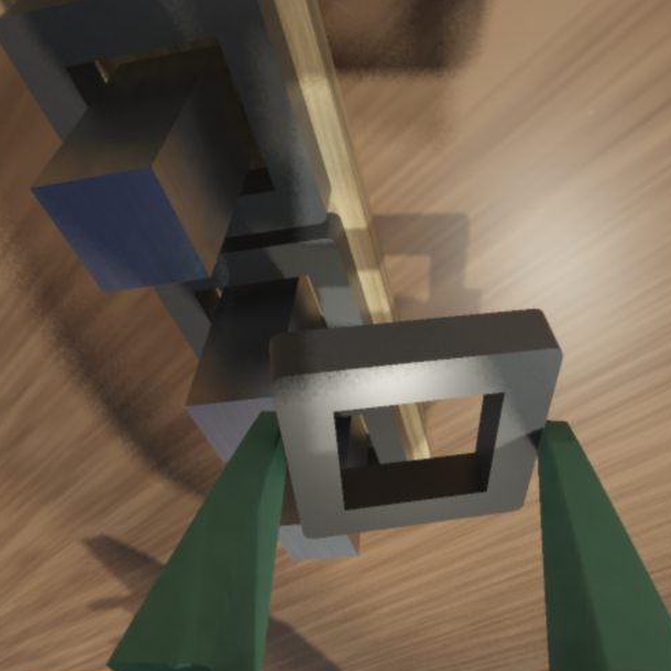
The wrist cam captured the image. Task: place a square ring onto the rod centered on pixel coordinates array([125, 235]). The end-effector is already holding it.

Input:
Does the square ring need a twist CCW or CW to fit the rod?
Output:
It needs a 12° twist CCW.

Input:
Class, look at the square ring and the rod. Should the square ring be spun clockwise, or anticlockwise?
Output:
anticlockwise

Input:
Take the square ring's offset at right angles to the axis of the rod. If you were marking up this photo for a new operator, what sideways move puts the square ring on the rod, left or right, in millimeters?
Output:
Left, 51.1 mm

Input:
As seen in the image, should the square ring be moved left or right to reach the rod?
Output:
Left

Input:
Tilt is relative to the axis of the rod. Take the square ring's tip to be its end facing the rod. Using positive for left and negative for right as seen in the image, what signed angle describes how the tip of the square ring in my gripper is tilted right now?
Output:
10°

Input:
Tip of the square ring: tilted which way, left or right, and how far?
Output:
10° to the left

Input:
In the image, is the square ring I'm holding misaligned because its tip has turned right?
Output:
No

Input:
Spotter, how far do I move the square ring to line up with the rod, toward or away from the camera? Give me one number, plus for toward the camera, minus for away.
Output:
+16.7 mm

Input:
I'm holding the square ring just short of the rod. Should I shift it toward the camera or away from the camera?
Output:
I should shift it toward the camera.

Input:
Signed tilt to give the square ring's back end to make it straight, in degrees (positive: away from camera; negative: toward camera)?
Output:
+5°

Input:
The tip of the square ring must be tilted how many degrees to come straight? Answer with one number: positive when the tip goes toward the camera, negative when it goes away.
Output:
+5°
